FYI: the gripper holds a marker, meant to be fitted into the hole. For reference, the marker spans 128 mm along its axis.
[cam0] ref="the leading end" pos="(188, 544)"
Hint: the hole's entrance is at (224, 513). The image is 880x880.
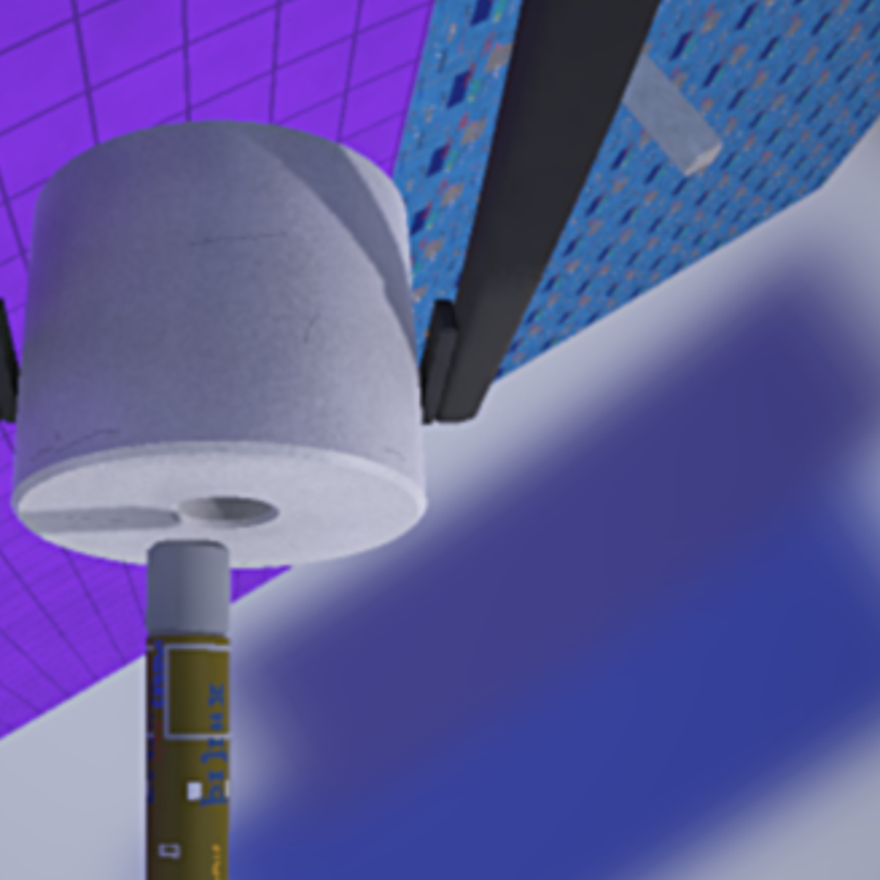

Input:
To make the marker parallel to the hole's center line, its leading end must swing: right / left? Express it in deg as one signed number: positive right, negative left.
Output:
0.2

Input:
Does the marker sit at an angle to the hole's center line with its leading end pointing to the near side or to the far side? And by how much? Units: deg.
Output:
near side, 7.1°

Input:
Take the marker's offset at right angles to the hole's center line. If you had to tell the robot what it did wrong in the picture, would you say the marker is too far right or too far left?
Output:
I'd say it's too far left.

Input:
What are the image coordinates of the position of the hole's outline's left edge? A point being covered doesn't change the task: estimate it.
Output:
(175, 512)

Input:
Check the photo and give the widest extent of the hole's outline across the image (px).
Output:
98 px

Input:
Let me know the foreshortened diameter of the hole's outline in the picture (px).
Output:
28 px

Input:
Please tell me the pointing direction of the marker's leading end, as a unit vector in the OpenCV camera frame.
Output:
[0.00, -0.99, 0.17]

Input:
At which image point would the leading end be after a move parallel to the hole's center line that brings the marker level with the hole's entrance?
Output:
(188, 516)
